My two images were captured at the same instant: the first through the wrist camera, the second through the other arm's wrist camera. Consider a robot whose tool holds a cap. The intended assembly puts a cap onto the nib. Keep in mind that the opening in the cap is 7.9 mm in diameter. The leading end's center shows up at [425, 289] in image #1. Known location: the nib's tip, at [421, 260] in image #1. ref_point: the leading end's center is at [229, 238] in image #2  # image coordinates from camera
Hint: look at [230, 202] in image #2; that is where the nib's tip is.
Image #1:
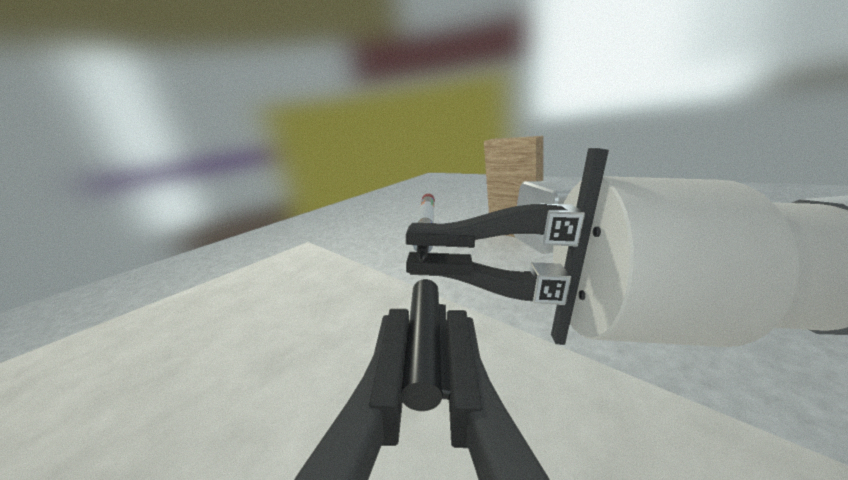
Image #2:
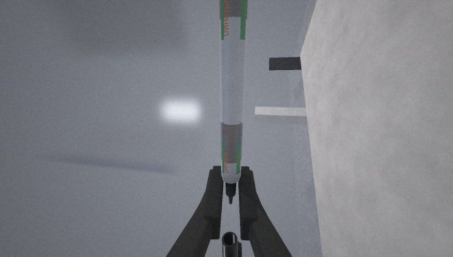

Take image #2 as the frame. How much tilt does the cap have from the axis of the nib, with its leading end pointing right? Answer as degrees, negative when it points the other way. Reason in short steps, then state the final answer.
Leading end at [229, 238]
10 mm back along its center line: [230, 249]
If it were straight, that would be at [229, 248]
The difference has a component of 0.7 px right
At about 1.47 px/mm, that's 0.7 / 1.47 = 0.5 mm
Its rear end leans asin(0.5 / 10) = 3° that way, so its leading end points left
Final answer: -3
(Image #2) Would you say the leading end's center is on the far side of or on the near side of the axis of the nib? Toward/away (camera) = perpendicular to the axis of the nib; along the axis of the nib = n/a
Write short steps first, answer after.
Image #2: leading end at [229, 238], nib at [230, 202]
Image #1: leading end at [425, 289], nib at [421, 260]
Let g be the gap along the axis, d the offset away from image #2's camera, and s the offset to the right in image #2
s ≈ -0.3 mm
In image #2 it looks 21.2 mm out along the axis: 0.69 g - 0.73 d = 21.2
In image #1 it looks 3.1 mm across the axis (right is positive): -1.0 d + 0.09 s = 3.1
Solving: g = 27.4 mm, d = -3.1 mm
Final answer: Near side
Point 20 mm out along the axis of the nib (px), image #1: [418, 280]
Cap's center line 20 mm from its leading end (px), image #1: [424, 323]
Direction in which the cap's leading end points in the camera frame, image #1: [0.02, -0.39, 0.92]
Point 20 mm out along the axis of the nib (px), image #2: [230, 226]
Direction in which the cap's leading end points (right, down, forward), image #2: [-0.04, -0.94, -0.34]
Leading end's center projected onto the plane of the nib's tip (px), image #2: [230, 207]
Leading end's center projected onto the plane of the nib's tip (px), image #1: [427, 260]
